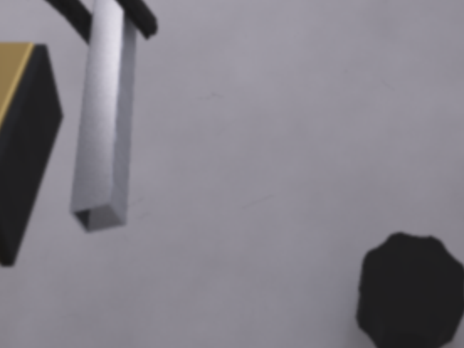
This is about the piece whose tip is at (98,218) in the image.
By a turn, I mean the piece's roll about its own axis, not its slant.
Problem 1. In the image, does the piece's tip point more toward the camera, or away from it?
toward
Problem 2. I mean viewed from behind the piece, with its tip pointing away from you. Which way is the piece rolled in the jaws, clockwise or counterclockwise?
counterclockwise
